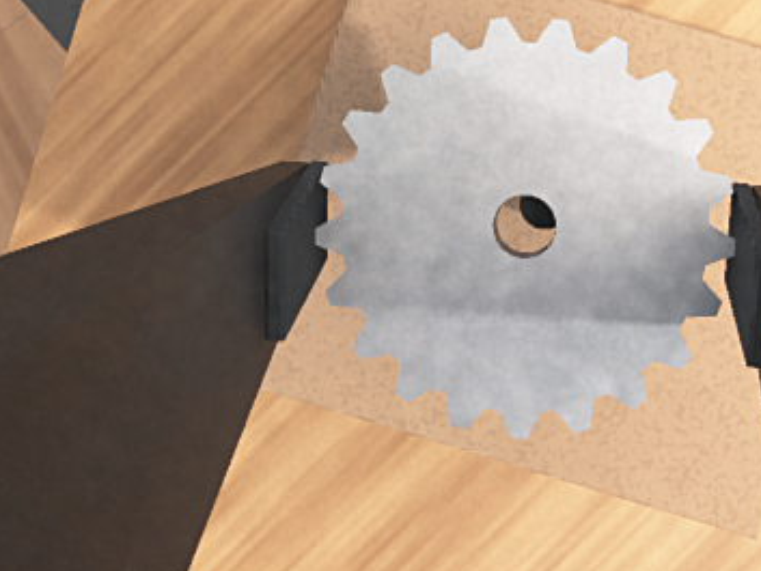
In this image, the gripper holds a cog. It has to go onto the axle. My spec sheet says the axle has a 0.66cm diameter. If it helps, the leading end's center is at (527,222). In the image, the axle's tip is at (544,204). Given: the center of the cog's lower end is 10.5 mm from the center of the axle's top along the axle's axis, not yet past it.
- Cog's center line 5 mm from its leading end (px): (525,224)
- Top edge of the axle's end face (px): (544,179)
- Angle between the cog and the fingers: 16°
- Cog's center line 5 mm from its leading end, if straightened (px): (525,224)
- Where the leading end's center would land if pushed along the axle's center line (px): (529,218)
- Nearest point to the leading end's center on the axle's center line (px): (543,207)

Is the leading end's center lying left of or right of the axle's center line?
Left

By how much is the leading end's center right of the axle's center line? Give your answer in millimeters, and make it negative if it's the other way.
-2.0

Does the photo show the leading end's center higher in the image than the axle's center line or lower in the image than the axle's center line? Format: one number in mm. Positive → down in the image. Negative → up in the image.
1.9
